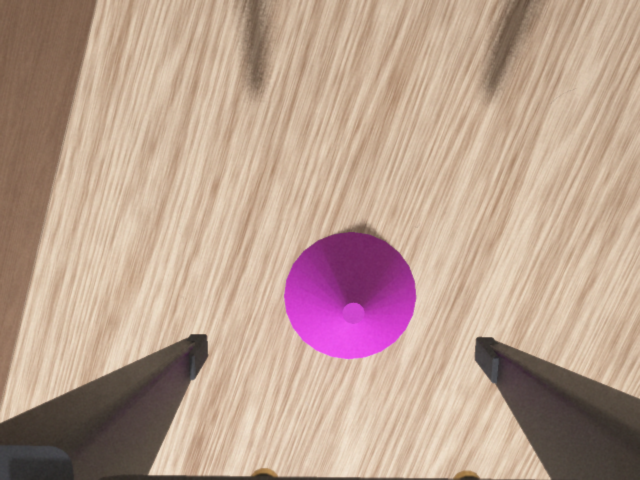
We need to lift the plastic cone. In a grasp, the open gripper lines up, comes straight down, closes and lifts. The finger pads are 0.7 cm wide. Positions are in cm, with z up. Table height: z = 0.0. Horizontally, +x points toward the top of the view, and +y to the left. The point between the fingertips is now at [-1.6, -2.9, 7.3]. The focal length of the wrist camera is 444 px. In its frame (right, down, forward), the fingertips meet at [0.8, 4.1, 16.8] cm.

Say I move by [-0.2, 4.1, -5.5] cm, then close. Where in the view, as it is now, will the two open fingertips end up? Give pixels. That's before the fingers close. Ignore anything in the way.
[154, 304] and [354, 306]

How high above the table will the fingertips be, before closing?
1.8 cm

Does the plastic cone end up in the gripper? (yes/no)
no

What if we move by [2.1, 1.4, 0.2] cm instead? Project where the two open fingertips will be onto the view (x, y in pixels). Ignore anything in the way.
[165, 293] and [440, 296]

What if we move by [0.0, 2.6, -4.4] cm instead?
[176, 307] and [387, 310]

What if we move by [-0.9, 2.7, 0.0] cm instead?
[139, 367] and [402, 370]

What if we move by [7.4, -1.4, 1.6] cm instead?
[230, 146] and [553, 149]
